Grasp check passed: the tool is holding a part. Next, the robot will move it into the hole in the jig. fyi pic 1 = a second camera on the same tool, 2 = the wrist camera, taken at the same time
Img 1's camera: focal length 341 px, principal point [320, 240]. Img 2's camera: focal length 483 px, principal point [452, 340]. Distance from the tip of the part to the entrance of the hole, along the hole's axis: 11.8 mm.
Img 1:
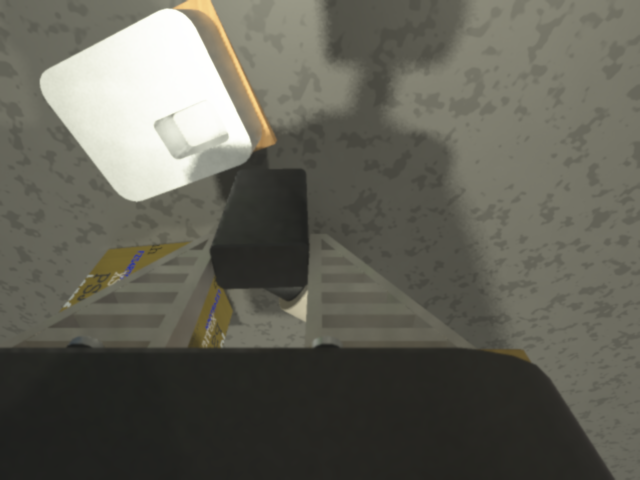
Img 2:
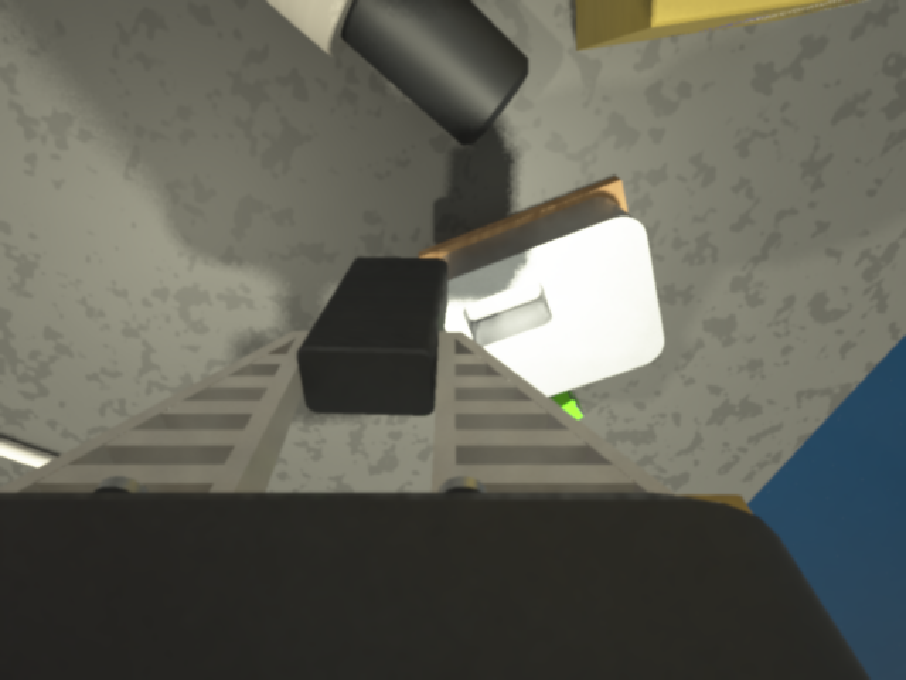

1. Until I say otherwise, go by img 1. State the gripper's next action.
Tilt the part's tail end 6° to the left, pivoting on its tip. Turn it 21° anticlockwise, as seen from its tail end. Shift the part 32 mm to the left and 17 mm toward the top of the picture. Then slide it straight in.
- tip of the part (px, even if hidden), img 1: [272, 187]
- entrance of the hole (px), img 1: [191, 131]
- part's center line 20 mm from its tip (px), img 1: [269, 214]
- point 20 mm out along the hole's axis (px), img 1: [169, 148]
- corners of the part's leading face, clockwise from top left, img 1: [237, 170], [304, 169], [305, 203], [242, 204]
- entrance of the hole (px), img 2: [507, 315]
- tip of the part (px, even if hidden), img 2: [401, 283]
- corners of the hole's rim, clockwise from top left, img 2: [459, 308], [541, 278], [554, 322], [477, 349]
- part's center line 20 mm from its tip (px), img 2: [390, 317]
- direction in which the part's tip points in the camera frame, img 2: [0.05, -0.50, 0.86]
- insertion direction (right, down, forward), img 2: [-0.05, -0.52, 0.85]
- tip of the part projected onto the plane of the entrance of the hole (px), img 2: [403, 266]
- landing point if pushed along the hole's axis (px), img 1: [277, 175]
